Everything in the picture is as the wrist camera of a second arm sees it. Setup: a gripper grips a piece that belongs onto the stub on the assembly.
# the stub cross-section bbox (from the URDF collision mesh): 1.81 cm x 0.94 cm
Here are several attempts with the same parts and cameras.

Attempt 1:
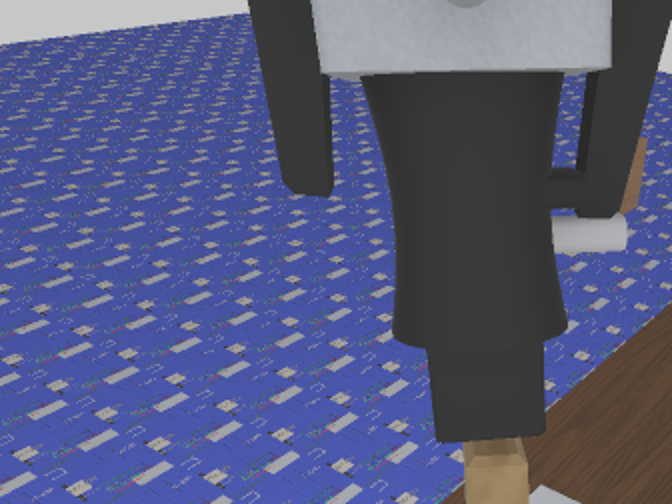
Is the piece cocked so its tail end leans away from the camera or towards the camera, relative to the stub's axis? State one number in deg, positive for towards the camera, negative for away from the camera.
1

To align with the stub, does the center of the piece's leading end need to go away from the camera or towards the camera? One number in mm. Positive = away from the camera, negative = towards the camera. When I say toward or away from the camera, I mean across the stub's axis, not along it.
3.5

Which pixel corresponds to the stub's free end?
(492, 436)

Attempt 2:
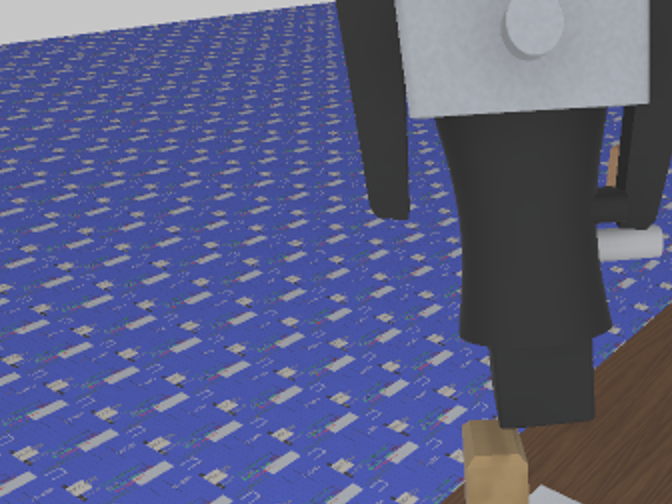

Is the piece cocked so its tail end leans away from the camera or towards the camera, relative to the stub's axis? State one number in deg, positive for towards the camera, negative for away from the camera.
0

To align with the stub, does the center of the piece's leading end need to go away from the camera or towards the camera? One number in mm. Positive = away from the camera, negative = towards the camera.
-10.9

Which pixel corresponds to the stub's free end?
(492, 436)

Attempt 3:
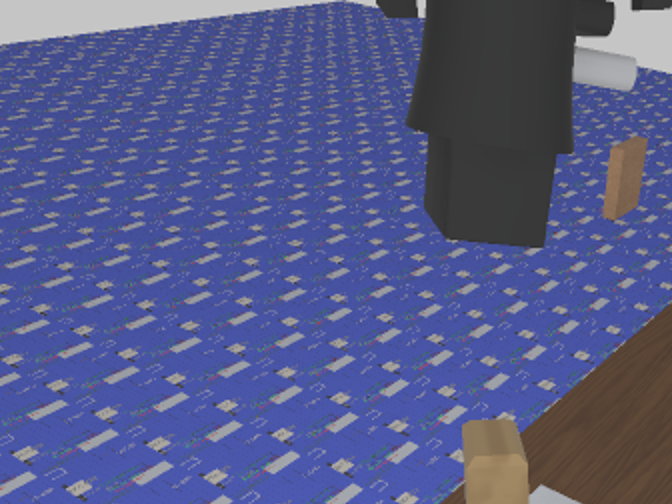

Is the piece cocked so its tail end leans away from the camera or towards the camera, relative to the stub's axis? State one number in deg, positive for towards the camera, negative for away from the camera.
3

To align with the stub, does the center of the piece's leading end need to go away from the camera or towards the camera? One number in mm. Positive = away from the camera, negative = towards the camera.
-15.5

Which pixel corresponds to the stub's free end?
(492, 436)

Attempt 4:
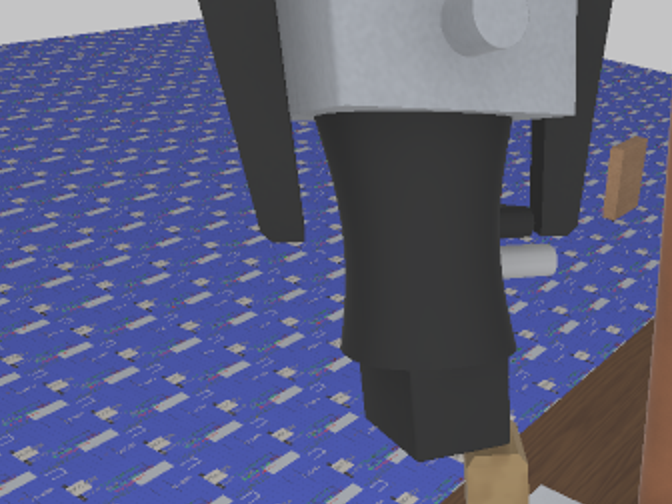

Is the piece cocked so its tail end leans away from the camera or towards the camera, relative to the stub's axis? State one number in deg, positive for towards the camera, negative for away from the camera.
-3

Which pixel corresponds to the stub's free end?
(492, 436)

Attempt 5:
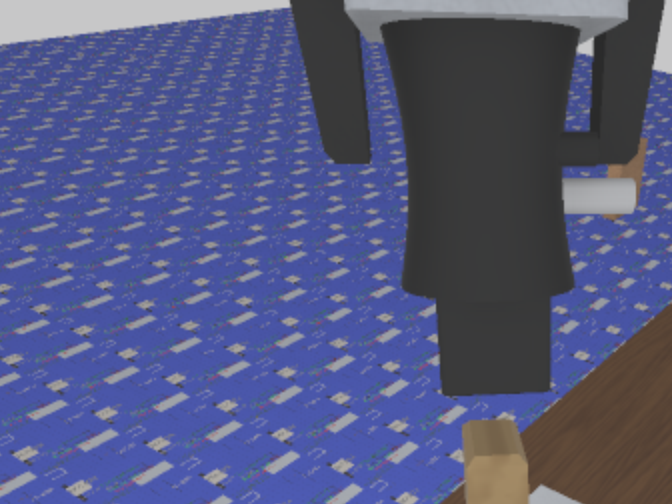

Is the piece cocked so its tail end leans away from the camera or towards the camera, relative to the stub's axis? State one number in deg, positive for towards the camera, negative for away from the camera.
0

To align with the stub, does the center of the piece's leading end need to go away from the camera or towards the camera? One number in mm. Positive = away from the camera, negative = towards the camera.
0.0

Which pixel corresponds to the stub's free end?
(492, 436)
